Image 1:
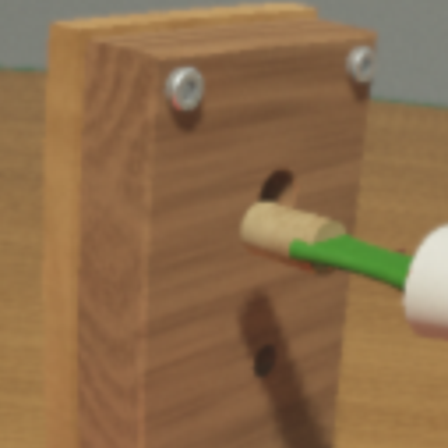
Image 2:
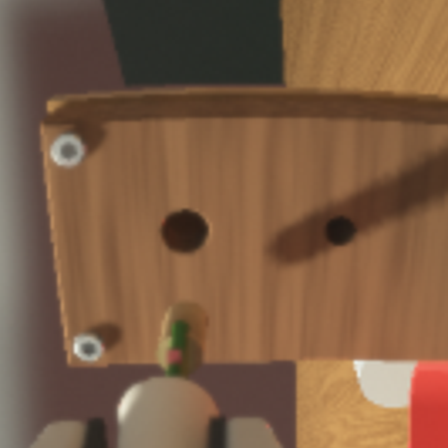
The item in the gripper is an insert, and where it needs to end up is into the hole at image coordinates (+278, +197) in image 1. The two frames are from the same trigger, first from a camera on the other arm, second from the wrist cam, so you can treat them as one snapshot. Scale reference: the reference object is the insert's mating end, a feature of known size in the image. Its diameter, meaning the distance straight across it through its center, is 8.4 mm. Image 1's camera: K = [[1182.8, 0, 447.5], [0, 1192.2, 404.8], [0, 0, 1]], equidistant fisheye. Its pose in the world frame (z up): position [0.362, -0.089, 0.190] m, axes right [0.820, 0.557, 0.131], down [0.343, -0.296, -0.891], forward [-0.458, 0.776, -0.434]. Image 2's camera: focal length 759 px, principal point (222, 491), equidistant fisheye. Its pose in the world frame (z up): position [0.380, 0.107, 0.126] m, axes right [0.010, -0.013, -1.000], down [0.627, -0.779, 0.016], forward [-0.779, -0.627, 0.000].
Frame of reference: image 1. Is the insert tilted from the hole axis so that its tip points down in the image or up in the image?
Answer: Down

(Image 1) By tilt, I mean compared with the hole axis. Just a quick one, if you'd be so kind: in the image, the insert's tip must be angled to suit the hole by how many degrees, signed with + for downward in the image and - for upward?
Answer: -2°

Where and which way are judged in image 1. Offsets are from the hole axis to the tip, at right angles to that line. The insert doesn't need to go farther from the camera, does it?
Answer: Yes, it does.

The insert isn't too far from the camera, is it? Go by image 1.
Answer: No, it isn't.

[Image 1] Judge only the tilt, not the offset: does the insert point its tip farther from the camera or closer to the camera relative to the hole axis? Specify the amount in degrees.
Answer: 2° farther

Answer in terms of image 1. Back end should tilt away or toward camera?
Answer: away
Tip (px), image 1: (258, 227)
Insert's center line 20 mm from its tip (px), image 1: (358, 257)
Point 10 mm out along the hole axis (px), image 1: (323, 212)
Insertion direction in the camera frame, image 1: [-0.82, -0.34, 0.46]
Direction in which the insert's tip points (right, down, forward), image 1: [-0.81, -0.30, 0.50]
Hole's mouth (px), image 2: (185, 231)
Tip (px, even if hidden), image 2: (187, 319)
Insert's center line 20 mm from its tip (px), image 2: (177, 371)
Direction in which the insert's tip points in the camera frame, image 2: [0.04, -0.64, 0.77]
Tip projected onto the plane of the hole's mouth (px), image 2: (188, 299)
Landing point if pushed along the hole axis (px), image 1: (216, 212)
